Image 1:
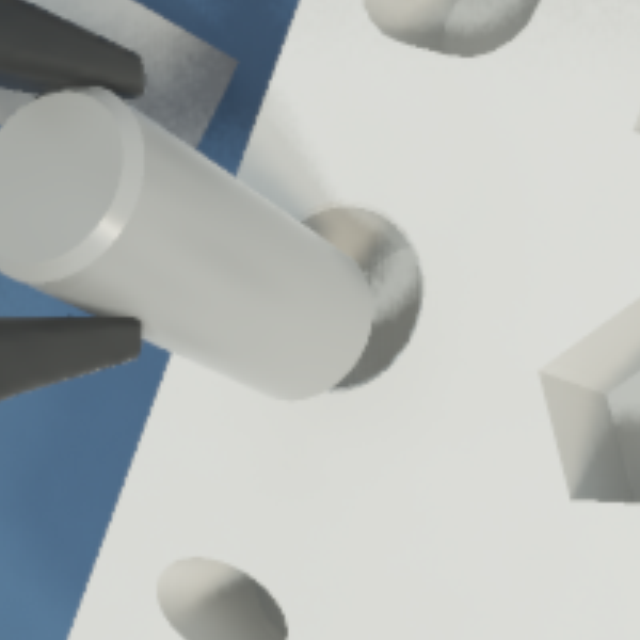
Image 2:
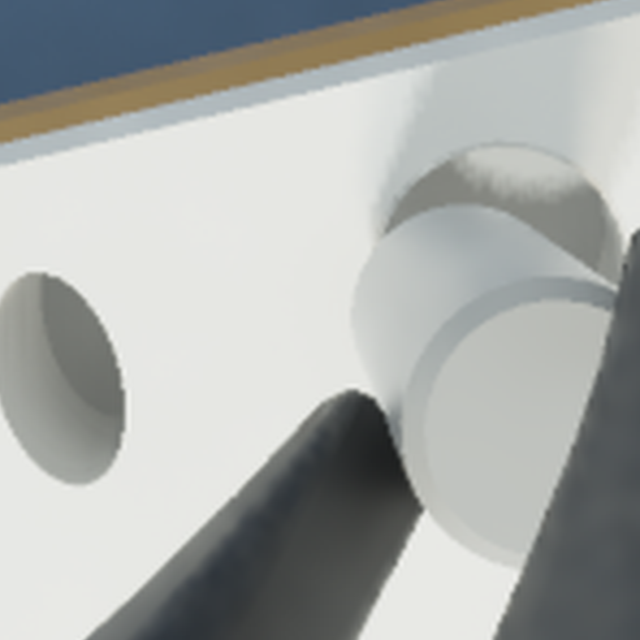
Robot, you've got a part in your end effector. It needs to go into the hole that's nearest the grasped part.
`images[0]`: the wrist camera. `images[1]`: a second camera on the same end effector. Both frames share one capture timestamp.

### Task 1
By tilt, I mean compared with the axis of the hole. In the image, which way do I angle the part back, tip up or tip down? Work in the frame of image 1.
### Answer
Tip up
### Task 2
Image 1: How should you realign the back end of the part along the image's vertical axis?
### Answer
Tilt it down
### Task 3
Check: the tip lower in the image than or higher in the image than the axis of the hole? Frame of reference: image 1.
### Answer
lower
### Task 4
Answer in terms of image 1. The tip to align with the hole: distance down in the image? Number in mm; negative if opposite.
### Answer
-4.3
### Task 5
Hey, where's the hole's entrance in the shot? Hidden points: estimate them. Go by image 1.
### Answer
(335, 295)
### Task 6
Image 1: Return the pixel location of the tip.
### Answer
(304, 324)
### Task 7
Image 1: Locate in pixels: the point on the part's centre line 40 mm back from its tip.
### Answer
(103, 209)
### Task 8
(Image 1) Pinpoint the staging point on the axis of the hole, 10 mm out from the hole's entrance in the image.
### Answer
(293, 281)
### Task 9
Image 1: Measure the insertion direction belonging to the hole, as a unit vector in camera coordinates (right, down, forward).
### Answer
[0.46, 0.15, 0.87]
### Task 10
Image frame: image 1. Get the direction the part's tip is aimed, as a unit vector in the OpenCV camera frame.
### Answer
[0.44, 0.27, 0.86]
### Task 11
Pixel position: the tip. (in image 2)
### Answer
(460, 312)
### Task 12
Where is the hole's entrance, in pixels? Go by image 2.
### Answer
(502, 272)
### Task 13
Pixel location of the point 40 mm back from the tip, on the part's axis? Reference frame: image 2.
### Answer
(532, 402)
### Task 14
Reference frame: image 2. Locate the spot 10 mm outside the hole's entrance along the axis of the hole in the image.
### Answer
(507, 294)
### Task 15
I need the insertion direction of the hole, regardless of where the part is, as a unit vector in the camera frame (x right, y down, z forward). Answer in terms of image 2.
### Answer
[-0.06, -0.13, 0.99]
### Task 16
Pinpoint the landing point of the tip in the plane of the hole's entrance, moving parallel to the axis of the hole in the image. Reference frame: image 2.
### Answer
(459, 297)
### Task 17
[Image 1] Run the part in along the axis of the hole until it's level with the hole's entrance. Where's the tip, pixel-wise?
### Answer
(331, 332)
